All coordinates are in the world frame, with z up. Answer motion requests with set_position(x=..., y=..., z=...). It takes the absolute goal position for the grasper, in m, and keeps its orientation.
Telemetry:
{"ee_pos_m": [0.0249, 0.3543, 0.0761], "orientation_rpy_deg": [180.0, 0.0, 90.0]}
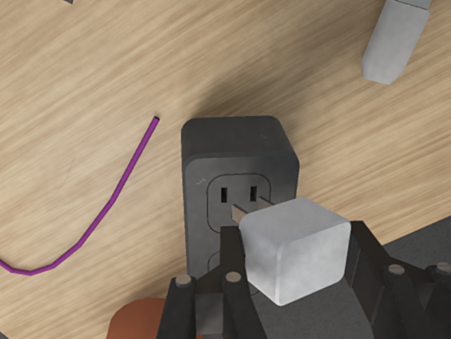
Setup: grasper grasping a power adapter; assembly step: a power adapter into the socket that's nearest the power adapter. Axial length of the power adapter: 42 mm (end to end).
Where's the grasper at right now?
[0.0249, 0.3543, 0.0761]
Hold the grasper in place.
set_position(x=0.0249, y=0.3543, z=0.0761)
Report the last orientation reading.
[180.0, 0.0, 90.0]
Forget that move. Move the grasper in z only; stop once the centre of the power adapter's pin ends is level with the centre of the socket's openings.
set_position(x=0.0249, y=0.3543, z=0.0625)
